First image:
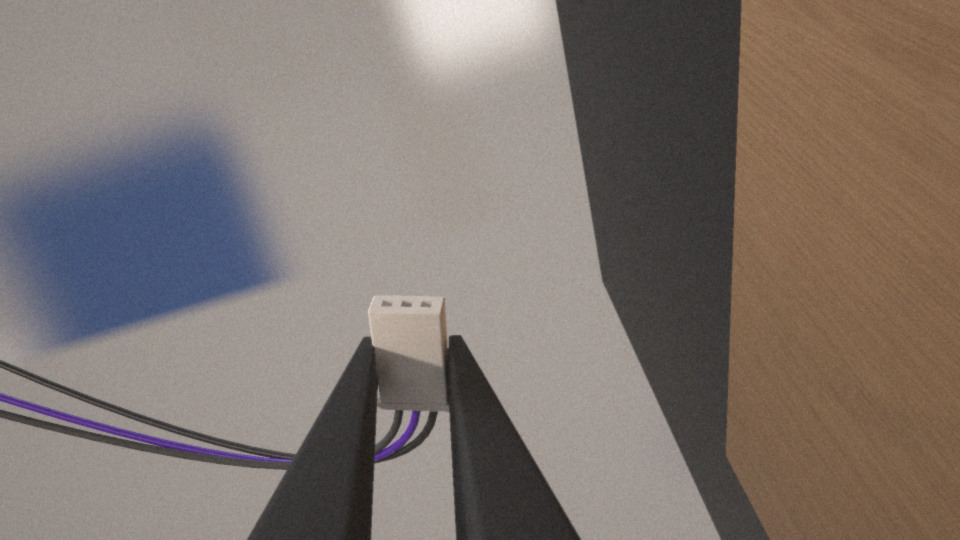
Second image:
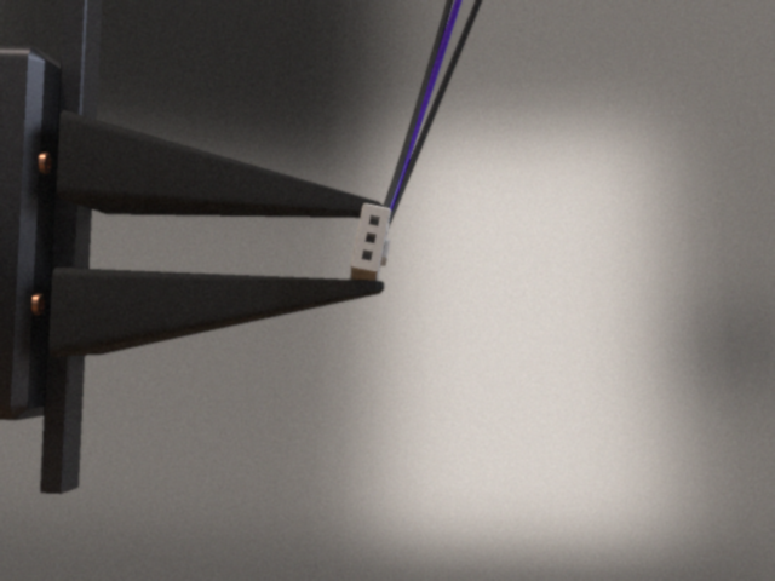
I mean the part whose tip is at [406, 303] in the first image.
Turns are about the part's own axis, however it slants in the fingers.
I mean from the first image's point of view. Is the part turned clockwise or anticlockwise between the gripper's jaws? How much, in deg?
9 degrees clockwise
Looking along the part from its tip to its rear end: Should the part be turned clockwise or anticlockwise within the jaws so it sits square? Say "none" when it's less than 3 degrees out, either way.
Anticlockwise
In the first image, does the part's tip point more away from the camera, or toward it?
Toward
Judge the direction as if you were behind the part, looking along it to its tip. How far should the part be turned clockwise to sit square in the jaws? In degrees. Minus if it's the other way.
9
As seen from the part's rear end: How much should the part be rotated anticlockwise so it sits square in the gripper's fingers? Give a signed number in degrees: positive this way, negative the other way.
-9
